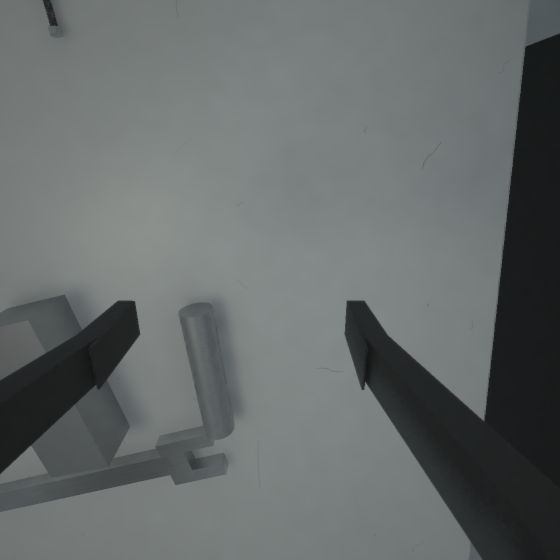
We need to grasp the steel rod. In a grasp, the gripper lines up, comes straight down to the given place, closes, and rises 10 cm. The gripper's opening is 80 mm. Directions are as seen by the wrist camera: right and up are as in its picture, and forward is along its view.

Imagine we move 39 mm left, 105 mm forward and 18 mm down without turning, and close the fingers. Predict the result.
It's held firmly, and lifts cleanly.
